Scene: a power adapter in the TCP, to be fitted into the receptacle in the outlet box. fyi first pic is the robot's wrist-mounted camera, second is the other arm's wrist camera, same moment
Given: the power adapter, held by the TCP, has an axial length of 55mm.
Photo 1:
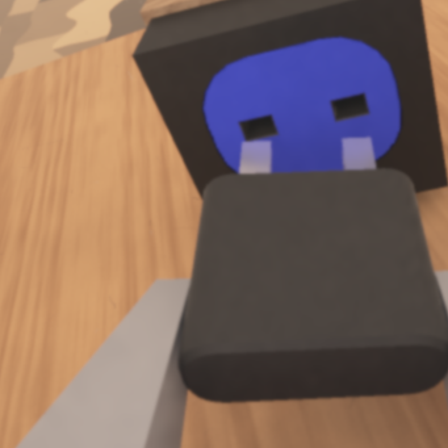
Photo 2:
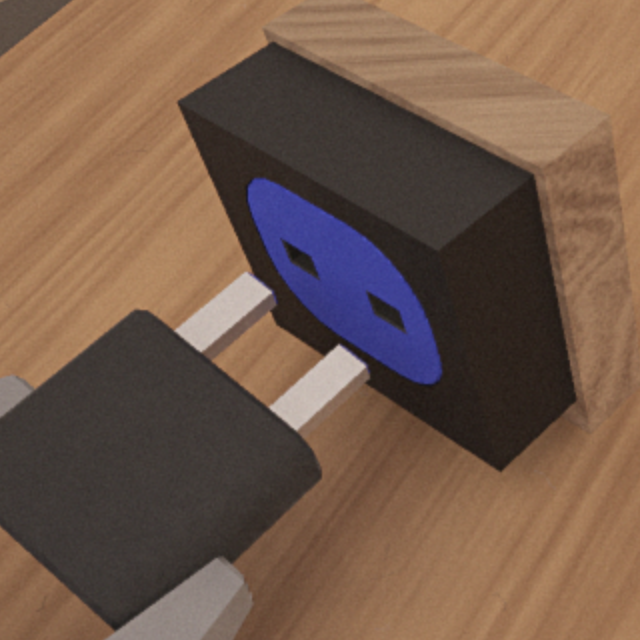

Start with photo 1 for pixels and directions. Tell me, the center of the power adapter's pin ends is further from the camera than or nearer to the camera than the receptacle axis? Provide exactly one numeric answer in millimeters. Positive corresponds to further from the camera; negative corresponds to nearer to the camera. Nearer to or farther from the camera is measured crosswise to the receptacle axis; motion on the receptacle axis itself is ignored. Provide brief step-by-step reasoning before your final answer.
Photo 1: leading end at (306, 145), receptacle at (303, 118)
Photo 2: leading end at (309, 322), receptacle at (342, 285)
Let g be the gap along the axis, d the offset away from photo 1's camera, and s the offset to the right in photo 1
s ≈ 0.6 mm
In photo 1 it looks 6.1 mm out along the axis: 0.52 g + 0.85 d = 6.1
In photo 2 it looks 8.2 mm out along the axis: 0.94 g + 0.3 d - 0.18 s = 8.2
Solving: g = 8.1 mm, d = 2.2 mm
=> 2.2
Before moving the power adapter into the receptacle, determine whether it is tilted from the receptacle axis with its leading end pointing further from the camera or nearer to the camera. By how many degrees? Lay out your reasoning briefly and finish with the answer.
Leading end at (306, 145)
50 mm back along its center line: (315, 344)
If it were straight, that would be at (310, 328)
The difference has a component of 17.2 px further from the camera
At about 4.03 px/mm, that's 17.2 / 4.03 = 4.3 mm
Its back end leans asin(4.3 / 50) = 5° that way, so its leading end points nearer to the camera
=> 5 deg nearer
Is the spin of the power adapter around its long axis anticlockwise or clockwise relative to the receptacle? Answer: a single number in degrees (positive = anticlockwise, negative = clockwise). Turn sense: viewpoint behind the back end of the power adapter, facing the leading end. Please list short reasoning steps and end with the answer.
Across its leading end, its midline runs from (243, 147) to (369, 143)
Matched to the receptacle, that would run from (246, 158) to (368, 131)
So it's rolled about 13° clockwise
=> -13
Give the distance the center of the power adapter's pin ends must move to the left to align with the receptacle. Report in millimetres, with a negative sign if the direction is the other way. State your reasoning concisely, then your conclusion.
Leading end at (306, 145), receptacle at (303, 118)
Gap along the axis ≈ 8.2 mm
Pushed straight in, it lands at (306, 125)
Its miss has a component of 2.4 px to the right
Scale that way ≈ 4.28 px/mm
Offset = 2.4 / 4.28 = 0.6 mm
=> 0.6
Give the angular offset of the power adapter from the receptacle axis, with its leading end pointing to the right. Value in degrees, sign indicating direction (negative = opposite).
-1
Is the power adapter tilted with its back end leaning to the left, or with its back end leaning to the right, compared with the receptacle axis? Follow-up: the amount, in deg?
1 deg right
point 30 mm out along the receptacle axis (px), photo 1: (304, 200)
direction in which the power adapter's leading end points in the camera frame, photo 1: [-0.04, -0.66, 0.75]
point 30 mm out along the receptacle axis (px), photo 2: (200, 394)
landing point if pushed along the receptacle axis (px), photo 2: (346, 294)
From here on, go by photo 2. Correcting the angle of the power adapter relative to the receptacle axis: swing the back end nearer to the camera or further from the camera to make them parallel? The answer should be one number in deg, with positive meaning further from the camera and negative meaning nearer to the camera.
-4
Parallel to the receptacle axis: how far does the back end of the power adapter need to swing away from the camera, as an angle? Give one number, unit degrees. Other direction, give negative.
-4
